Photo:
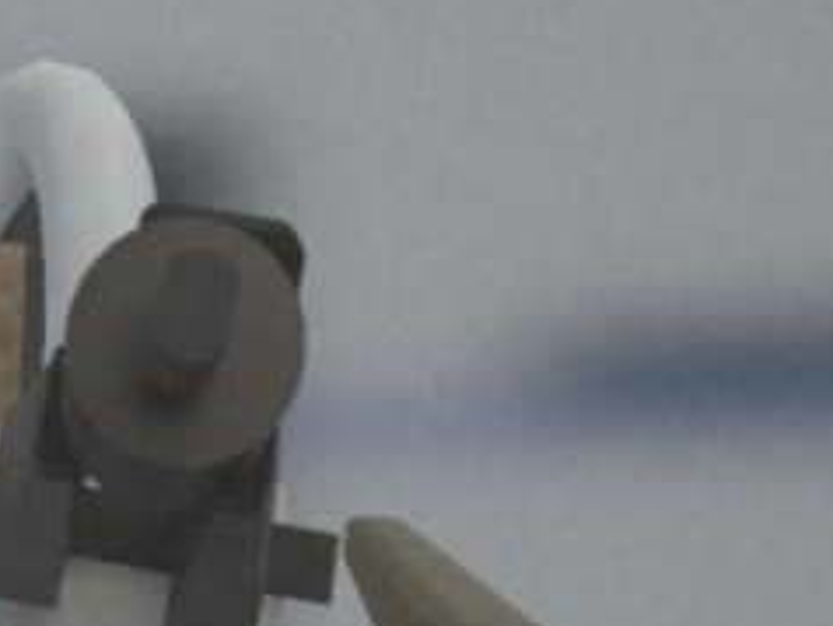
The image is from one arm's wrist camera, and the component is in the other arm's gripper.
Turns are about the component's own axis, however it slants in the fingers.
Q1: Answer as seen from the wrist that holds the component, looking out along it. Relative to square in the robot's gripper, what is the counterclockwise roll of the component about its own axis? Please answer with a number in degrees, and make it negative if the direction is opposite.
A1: 1

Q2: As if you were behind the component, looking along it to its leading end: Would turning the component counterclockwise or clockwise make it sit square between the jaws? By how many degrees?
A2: clockwise, 1°
